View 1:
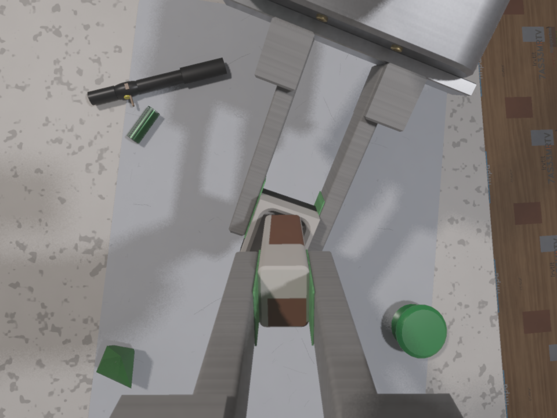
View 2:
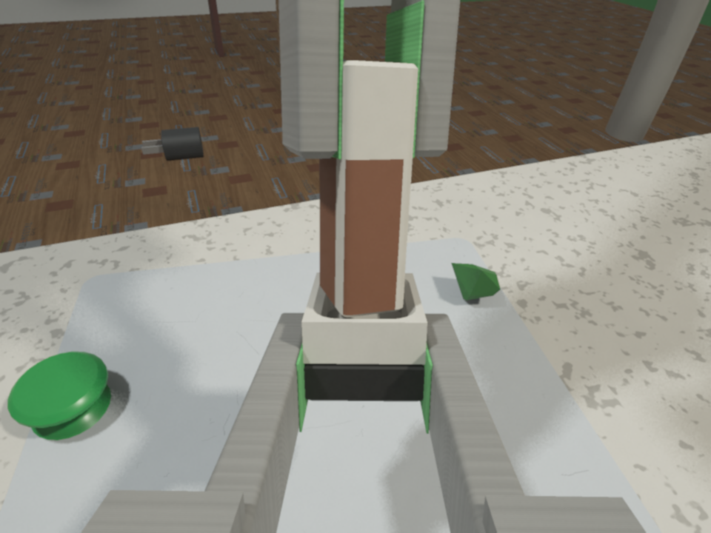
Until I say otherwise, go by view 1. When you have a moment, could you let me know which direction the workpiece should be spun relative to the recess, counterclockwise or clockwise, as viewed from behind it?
Clockwise

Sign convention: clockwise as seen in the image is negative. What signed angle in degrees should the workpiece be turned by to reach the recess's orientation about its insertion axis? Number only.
-20

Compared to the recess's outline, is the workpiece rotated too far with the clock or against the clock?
against

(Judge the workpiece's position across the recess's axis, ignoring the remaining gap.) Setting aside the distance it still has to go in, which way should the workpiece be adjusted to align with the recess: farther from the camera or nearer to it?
Farther

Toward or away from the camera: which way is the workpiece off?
Toward the camera

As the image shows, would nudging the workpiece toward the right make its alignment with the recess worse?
Yes

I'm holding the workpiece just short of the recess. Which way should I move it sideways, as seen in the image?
Left.

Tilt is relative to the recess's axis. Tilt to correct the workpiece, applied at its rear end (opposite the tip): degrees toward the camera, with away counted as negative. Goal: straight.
-2°

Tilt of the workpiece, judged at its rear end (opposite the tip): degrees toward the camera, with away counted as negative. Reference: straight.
2°
